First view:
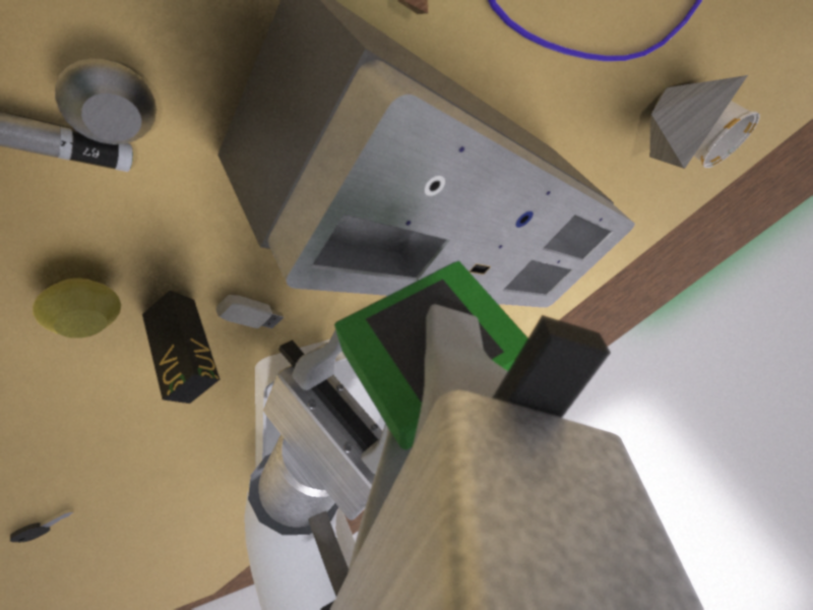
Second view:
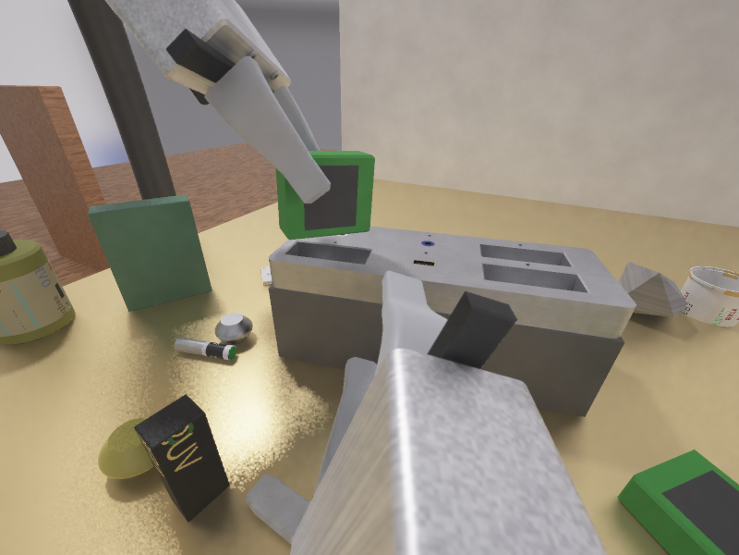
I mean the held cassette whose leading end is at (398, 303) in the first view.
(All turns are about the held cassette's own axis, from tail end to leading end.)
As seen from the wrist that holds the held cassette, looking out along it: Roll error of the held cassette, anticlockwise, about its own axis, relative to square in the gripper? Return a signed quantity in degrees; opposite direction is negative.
+29

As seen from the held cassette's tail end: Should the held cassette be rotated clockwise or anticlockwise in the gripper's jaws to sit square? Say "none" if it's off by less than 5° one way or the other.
Clockwise

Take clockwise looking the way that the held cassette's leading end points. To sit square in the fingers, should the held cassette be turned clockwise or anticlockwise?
Clockwise

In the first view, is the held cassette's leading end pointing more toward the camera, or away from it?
Away
